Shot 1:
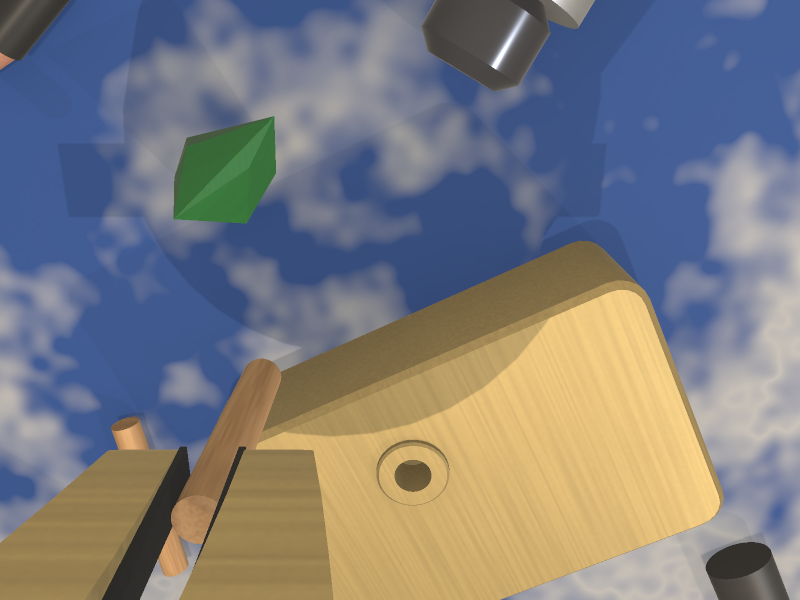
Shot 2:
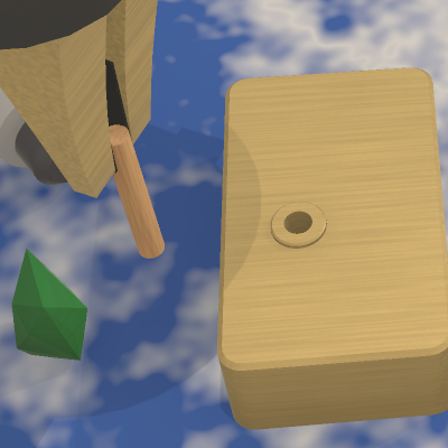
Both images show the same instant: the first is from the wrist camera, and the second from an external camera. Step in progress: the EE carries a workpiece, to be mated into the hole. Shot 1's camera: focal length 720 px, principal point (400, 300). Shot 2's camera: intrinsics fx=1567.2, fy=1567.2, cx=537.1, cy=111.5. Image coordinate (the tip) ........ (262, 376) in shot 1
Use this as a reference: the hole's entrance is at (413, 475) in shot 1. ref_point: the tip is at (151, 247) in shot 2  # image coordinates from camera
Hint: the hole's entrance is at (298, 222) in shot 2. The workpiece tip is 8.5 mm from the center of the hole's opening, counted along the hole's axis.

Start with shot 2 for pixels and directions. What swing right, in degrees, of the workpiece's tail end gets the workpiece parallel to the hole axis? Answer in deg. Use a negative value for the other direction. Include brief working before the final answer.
Tip at (151, 247)
30 mm back along its center line: (120, 154)
If it were straight, that would be at (125, 157)
The difference has a component of 4.4 px left
At about 5.29 px/mm, that's 4.4 / 5.29 = 0.8 mm
Its tail end leans asin(0.8 / 30) = 2° that way, so its tip points right
Final answer: 2
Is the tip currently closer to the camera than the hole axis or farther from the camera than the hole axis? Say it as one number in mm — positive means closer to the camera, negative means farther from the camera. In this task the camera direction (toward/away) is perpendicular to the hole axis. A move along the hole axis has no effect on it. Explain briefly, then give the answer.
Shot 2: tip at (151, 247), hole at (298, 222)
Shot 1: tip at (262, 376), hole at (413, 475)
Let g be the gap along the axis, d the offset away from shot 2's camera, and s the offset to the right in shot 2
s ≈ -31.1 mm
In shot 2 it looks -0.1 mm out along the axis: 0.61 g + 0.79 d + 0.06 s = -0.1
In shot 1 it looks -14.6 mm out along the axis: 0.55 g - 0.48 d + 0.69 s = -14.6
Solving: g = 8.6 mm, d = -4.4 mm
Final answer: 4.4
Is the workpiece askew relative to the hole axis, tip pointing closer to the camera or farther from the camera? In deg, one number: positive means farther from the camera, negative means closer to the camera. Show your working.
Tip at (151, 247)
30 mm back along its center line: (120, 154)
If it were straight, that would be at (125, 157)
The difference has a component of 3.7 px farther from the camera
At about 3.86 px/mm, that's 3.7 / 3.86 = 1.0 mm
Its tail end leans asin(1.0 / 30) = 2° that way, so its tip points closer to the camera
Final answer: -2
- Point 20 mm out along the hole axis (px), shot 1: (415, 556)
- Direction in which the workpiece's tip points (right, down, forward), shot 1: [-0.01, -0.29, 0.96]
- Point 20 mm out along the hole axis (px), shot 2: (288, 164)
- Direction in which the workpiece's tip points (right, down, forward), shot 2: [0.02, 0.67, 0.74]
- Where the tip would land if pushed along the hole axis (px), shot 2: (158, 271)
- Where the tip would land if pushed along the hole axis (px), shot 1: (272, 352)
